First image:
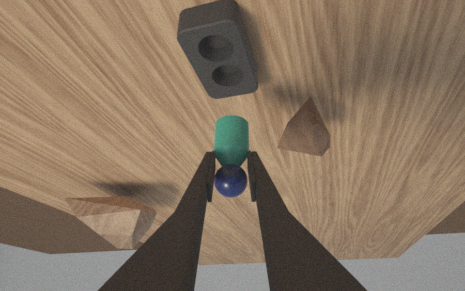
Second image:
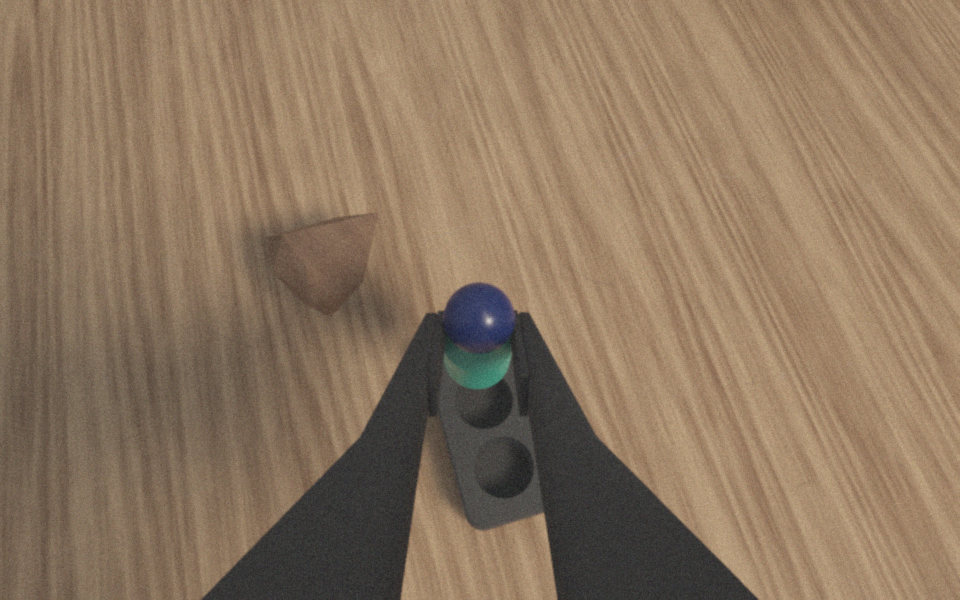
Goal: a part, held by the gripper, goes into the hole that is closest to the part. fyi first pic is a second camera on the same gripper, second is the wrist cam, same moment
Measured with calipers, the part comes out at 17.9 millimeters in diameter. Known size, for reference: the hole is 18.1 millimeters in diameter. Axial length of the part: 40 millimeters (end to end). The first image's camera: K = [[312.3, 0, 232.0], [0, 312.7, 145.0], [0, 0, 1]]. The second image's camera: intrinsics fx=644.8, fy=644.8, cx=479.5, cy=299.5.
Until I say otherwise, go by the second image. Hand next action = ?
Tilt the part's rear end 2° up in the image, pivoting on its leading end. Shift the part 2 mm right and 5 mm down in the image. Then push it straight in.
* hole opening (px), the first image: [227, 76]
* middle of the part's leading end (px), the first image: [231, 124]
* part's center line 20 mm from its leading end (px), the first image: [231, 157]
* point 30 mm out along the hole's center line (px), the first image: [227, 121]
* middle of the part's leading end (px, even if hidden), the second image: [476, 357]
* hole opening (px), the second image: [483, 399]
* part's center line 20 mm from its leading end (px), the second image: [478, 334]
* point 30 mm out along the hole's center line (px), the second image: [485, 372]
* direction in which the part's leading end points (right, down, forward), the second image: [-0.02, 0.35, 0.94]
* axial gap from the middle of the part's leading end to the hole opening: 29 mm
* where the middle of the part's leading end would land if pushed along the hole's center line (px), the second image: [476, 385]
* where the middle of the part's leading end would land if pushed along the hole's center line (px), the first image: [232, 81]
